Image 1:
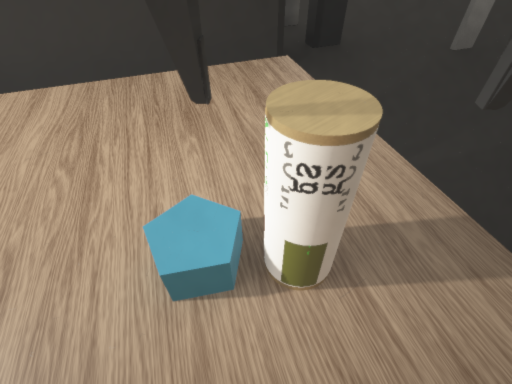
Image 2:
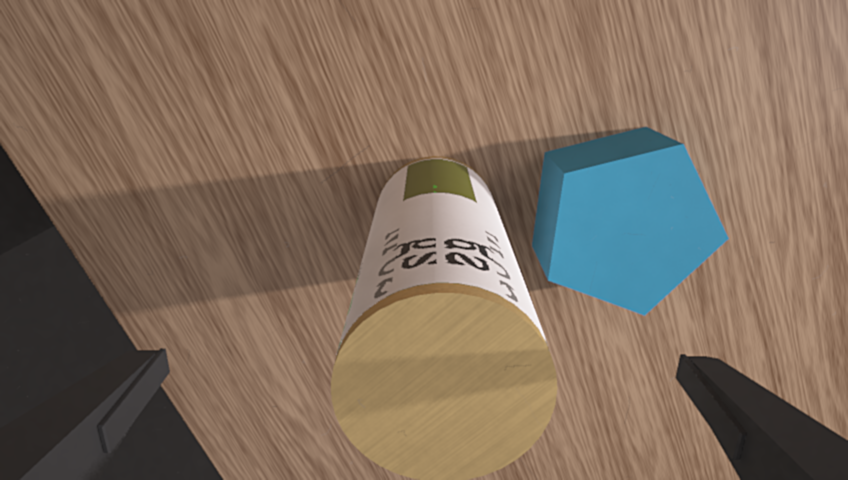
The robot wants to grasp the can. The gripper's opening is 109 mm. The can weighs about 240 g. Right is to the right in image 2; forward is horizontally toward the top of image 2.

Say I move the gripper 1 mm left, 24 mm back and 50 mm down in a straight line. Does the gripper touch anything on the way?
No
